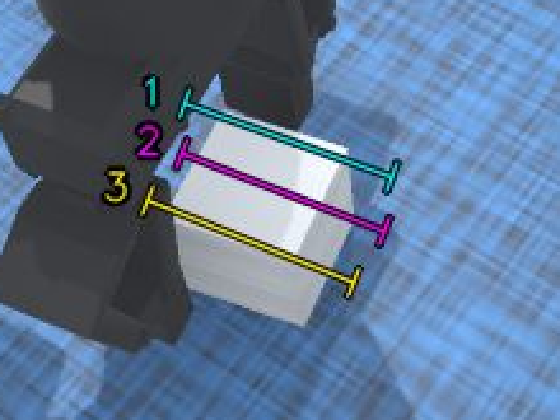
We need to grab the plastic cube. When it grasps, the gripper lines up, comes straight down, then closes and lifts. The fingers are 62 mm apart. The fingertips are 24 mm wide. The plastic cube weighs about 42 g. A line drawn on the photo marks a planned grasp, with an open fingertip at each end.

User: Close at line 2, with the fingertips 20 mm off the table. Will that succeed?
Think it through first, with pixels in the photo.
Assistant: Open fingertips: (181, 153) and (384, 231)
Way in: clear.
The fingers overlap it by 16 mm from their tips.
Width at the pads: 36 mm
Once gripped, the pads press on it head-on.
Weight: about 42 g
Center of mass: (263, 218), 11 mm horizontally from the middle of where it's gripped
The pads can hold that.
Answer: Yes
